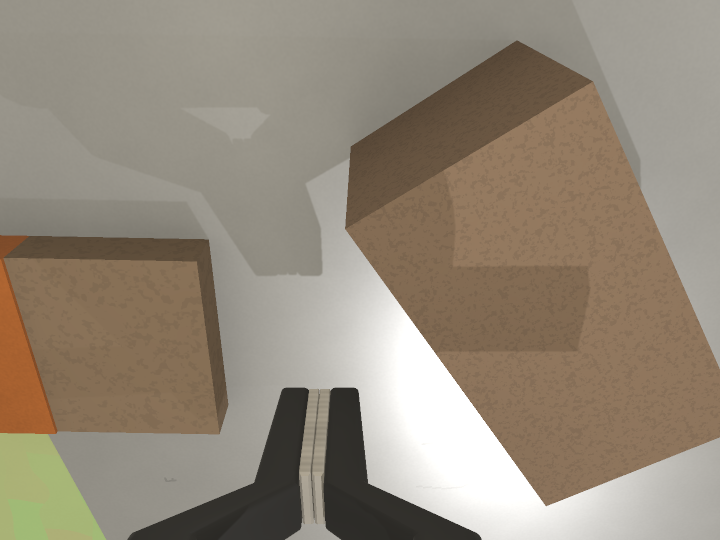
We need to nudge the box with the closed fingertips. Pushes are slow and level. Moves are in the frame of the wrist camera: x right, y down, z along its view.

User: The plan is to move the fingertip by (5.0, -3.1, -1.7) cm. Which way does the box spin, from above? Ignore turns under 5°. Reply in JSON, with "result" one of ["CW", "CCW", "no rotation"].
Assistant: {"result": "no rotation"}

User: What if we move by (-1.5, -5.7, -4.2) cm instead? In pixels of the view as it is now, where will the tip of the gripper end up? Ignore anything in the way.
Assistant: (207, 111)

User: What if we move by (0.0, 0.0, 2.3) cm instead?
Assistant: (326, 390)

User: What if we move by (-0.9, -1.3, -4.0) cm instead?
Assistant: (246, 391)

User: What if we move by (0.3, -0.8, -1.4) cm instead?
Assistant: (330, 387)
